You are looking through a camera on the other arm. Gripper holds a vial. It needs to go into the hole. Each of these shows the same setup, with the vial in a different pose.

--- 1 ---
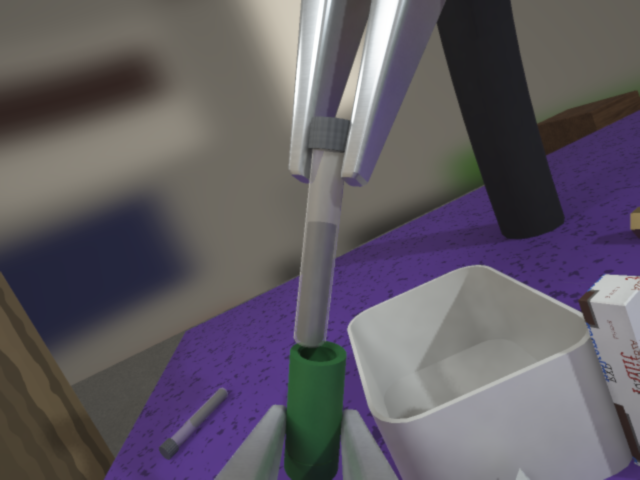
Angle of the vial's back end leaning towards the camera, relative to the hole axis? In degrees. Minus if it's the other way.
2

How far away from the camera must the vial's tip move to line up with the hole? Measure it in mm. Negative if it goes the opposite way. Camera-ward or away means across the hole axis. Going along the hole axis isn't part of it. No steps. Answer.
-3

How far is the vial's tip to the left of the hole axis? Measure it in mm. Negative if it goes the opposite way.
4

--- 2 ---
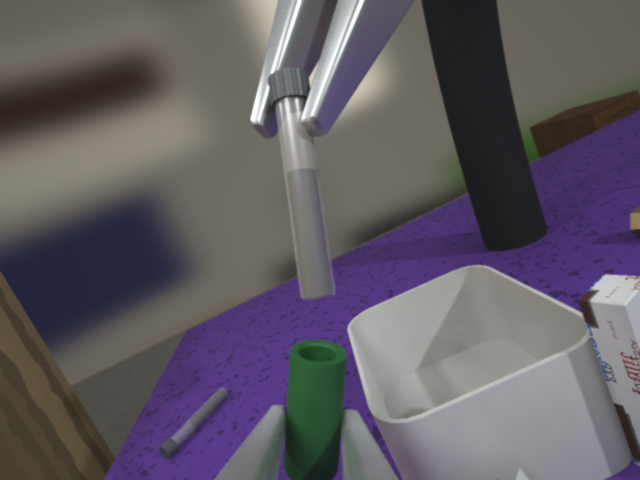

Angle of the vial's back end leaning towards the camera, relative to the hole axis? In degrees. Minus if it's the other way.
-13

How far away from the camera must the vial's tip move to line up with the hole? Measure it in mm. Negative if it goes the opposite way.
6

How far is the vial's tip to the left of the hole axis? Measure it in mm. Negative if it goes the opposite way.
1

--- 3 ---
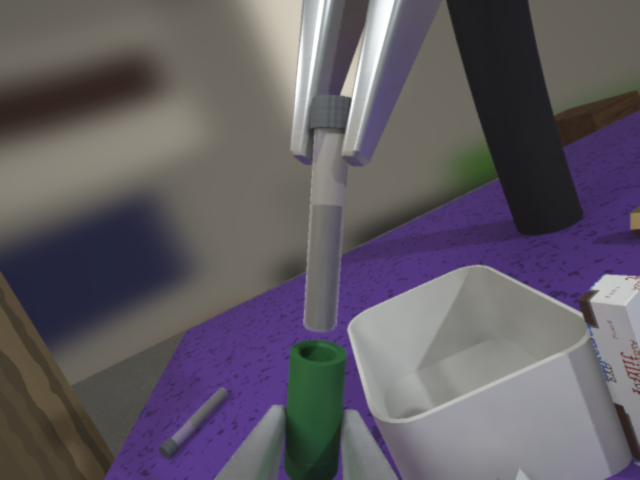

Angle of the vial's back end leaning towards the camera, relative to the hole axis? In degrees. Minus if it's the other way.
0

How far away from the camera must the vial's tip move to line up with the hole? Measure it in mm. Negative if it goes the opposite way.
0

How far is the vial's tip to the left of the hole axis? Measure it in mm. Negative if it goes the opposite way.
0

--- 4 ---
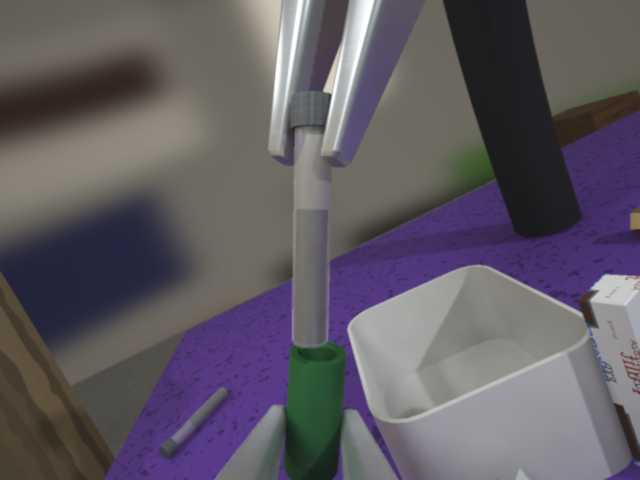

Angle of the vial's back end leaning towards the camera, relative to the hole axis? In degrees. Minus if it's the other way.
-4

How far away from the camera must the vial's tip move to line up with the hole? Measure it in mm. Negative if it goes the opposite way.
12

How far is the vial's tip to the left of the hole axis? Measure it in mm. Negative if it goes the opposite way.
3

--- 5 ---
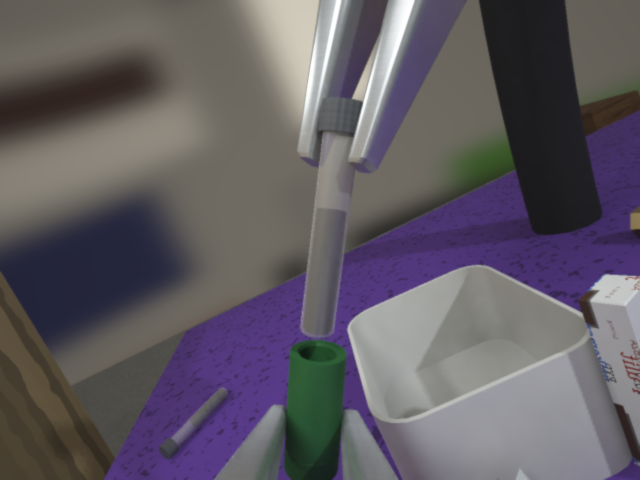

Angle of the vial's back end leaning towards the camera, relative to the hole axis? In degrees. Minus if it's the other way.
2

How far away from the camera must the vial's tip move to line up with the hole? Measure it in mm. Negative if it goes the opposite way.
2

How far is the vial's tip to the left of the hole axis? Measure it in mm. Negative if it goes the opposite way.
1

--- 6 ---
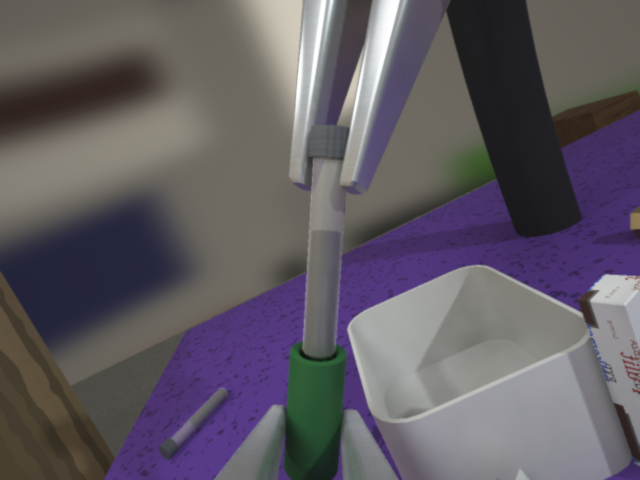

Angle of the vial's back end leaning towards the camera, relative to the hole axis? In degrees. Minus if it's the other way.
0

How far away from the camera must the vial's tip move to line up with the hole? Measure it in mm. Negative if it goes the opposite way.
0

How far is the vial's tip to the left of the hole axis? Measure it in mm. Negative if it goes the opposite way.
0

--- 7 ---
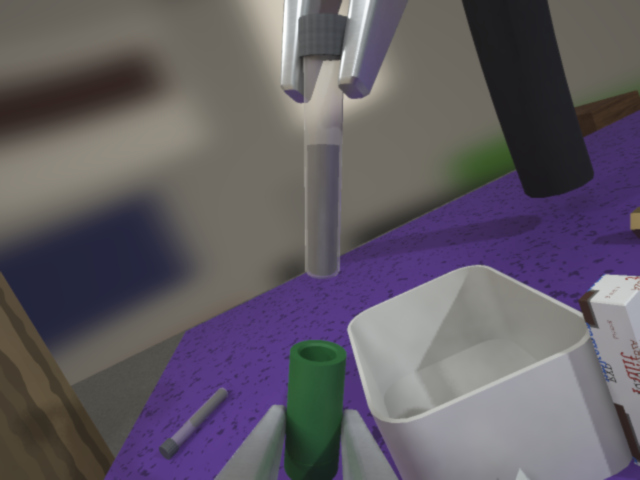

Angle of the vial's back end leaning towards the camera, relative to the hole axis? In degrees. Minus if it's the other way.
11

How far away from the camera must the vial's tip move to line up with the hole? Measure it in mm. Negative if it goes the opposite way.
0

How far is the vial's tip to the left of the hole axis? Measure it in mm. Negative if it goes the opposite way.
0

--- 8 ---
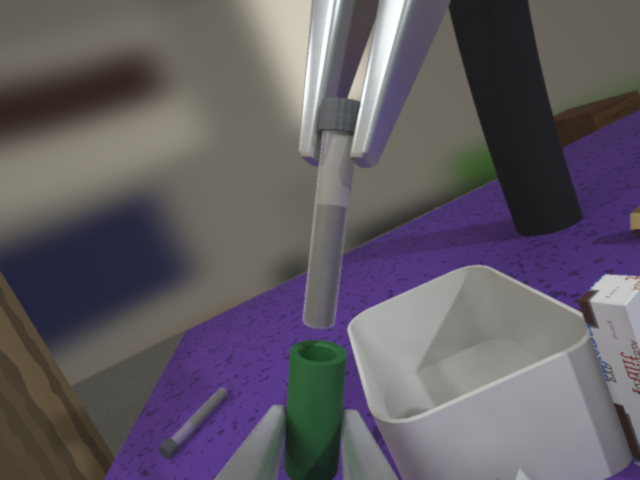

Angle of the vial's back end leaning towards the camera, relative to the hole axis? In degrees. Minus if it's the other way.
1

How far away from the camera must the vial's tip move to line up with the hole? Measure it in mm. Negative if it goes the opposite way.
-3

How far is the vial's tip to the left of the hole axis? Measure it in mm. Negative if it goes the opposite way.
1
